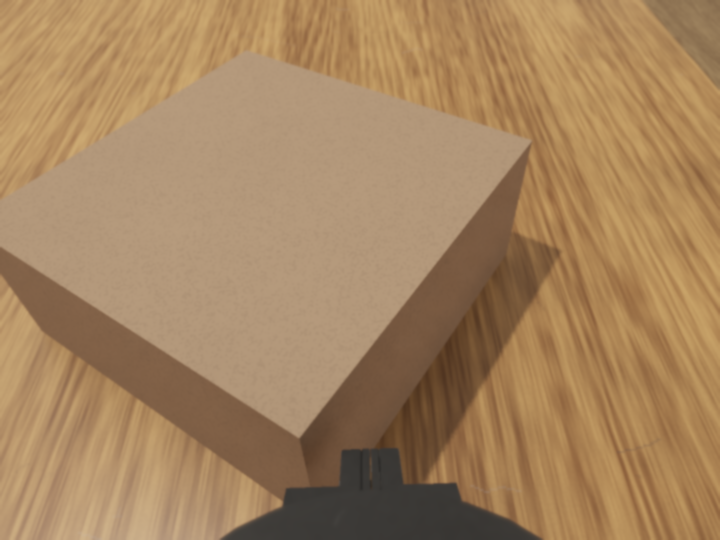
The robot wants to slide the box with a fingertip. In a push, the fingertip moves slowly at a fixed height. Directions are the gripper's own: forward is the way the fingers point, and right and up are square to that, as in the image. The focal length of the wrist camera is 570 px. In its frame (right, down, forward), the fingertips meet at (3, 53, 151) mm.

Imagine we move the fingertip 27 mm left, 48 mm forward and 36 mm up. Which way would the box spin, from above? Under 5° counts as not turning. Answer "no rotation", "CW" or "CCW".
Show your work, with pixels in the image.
The push goes from (370, 469) to (283, 298).
In the image, it goes mostly up.
The center of mass is at (275, 240). Projected to the push's height, it's at (269, 209).
The push's line passes left of the center of mass.
Pushing up, left of the center of mass, turns it clockwise.
Answer: CW
